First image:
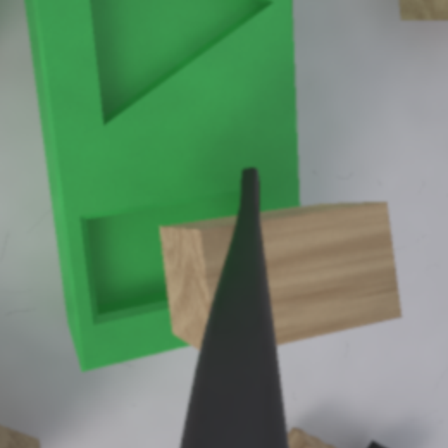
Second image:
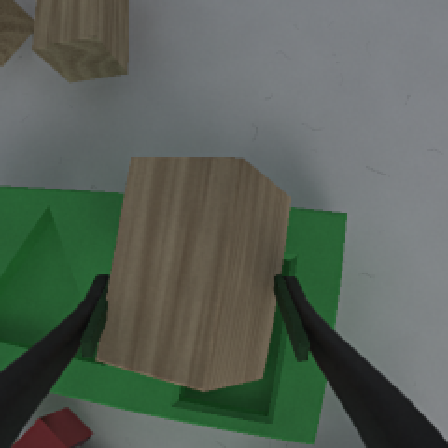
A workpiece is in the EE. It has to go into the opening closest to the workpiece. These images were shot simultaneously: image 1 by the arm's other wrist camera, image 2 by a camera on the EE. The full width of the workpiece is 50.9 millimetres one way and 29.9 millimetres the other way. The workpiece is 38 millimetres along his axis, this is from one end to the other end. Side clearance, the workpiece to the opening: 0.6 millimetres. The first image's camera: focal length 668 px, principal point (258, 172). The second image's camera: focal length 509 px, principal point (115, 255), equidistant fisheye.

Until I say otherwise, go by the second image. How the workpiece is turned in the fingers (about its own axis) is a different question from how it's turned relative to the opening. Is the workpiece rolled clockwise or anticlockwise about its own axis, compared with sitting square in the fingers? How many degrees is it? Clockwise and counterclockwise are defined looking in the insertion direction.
Clockwise, 10°
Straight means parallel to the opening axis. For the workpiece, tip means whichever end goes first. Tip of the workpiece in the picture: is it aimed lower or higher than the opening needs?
lower
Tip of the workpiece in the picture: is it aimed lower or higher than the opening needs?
lower
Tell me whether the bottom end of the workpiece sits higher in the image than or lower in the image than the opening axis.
Higher
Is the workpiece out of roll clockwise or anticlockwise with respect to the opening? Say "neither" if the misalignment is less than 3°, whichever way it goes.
neither
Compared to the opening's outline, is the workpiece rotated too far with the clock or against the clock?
with
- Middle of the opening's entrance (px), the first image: (177, 254)
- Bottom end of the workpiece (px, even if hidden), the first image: (250, 265)
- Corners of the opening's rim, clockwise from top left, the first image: (87, 220), (252, 193), (257, 283), (99, 317)
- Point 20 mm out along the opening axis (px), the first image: (196, 276)
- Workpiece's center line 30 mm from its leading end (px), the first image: (292, 273)
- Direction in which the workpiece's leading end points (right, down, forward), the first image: [-0.37, 0.06, 0.93]
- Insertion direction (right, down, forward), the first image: [-0.38, -0.21, 0.90]
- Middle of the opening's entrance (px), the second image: (233, 333)
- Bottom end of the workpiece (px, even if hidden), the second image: (231, 280)
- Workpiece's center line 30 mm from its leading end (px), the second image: (181, 269)
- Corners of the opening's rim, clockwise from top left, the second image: (198, 249), (290, 259), (267, 417), (177, 401)
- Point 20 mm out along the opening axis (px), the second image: (224, 337)
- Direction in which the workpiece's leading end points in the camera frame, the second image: [0.59, 0.14, 0.80]
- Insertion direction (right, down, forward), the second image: [0.35, 0.09, 0.93]
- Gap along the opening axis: 20.4 mm
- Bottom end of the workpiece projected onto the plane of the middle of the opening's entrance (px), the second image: (239, 283)
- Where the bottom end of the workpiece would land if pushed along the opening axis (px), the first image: (226, 243)
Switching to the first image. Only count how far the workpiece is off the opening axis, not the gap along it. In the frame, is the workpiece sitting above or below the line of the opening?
Above
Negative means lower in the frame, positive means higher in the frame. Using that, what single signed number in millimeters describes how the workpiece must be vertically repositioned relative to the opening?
-1.3 mm
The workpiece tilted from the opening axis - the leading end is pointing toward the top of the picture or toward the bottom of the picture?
Down
